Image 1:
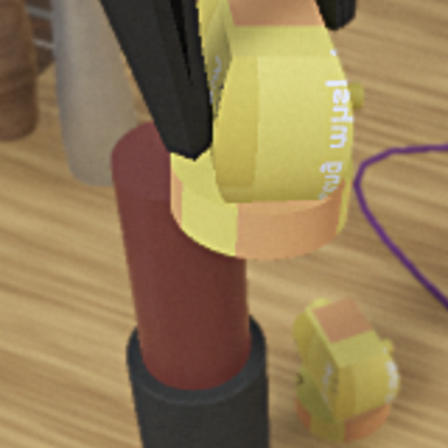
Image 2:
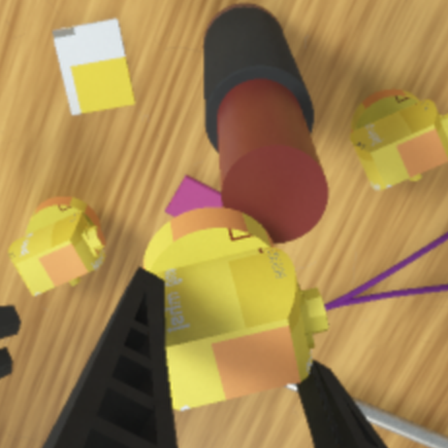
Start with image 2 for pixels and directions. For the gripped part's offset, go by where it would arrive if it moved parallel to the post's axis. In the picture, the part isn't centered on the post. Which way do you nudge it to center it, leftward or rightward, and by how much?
Rightward, 14.9 mm

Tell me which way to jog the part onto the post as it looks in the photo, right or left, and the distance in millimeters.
Right, 14.9 millimeters

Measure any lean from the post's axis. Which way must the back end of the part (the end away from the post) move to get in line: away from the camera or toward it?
Toward it

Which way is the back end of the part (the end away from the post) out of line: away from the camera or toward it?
Away from the camera

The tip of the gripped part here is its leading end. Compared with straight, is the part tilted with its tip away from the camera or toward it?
It's tilted with its tip toward the camera.

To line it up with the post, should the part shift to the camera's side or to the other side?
the camera's side

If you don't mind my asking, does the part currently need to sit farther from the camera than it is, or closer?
closer

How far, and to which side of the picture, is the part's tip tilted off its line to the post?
6° to the left

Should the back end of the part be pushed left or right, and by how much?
Left, 6°

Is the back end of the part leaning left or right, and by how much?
Right, 6°
